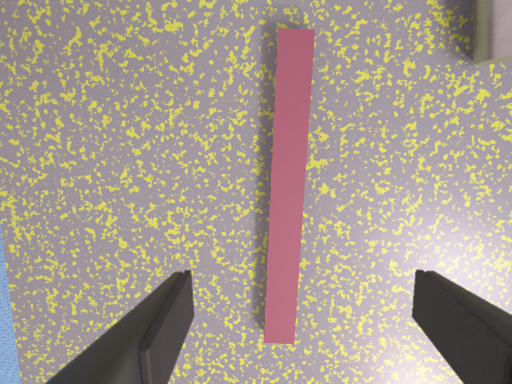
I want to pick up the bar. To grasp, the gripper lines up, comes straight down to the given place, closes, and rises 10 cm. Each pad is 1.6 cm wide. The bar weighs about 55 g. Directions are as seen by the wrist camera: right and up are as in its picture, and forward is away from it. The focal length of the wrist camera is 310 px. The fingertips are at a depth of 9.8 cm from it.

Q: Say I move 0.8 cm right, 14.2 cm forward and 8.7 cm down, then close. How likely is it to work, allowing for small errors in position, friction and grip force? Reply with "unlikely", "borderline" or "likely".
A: likely

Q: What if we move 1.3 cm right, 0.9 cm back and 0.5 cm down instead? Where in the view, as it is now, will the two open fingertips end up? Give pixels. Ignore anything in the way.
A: [230, 319] and [474, 320]

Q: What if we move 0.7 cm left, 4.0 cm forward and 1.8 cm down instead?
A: [196, 303] and [351, 304]
